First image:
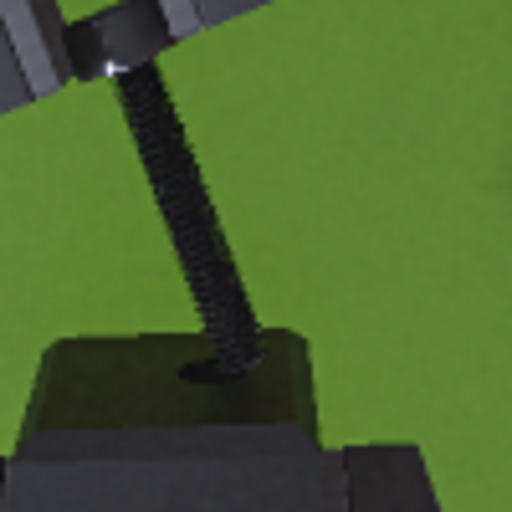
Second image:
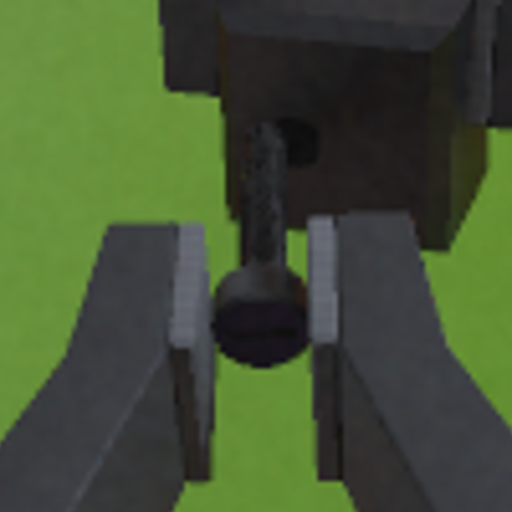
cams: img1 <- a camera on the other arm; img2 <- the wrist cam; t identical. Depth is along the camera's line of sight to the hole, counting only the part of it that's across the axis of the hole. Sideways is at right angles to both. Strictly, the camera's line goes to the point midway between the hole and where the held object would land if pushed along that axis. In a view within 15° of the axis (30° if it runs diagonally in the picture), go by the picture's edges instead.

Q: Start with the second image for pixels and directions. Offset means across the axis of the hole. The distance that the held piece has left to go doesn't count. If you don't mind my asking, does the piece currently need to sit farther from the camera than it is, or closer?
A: closer

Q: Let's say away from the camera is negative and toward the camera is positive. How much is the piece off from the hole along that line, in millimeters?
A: -1.3 mm

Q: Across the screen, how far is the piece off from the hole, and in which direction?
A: 2.7 mm to the left

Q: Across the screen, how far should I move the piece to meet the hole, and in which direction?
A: 2.7 mm to the right

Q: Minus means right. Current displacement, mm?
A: 2.7 mm

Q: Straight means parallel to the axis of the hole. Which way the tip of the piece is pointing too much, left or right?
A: It points too much to the left.

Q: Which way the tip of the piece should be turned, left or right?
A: It should be turned to the right.
